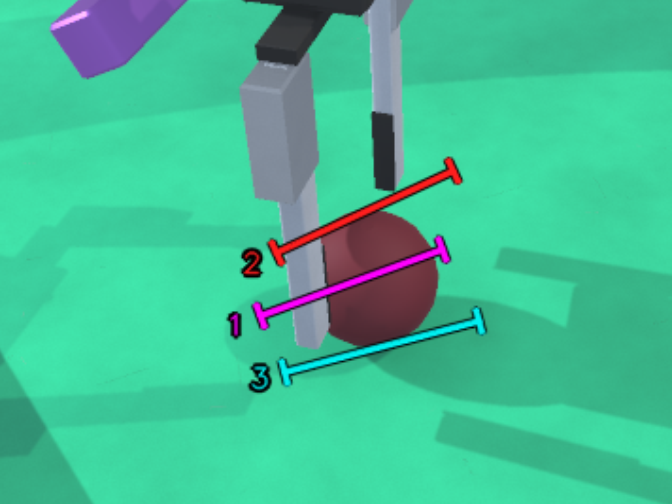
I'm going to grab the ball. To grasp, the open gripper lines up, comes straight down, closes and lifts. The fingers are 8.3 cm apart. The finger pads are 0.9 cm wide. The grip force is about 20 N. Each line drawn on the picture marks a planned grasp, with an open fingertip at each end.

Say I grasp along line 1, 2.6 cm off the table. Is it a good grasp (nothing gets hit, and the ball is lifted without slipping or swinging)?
Yes
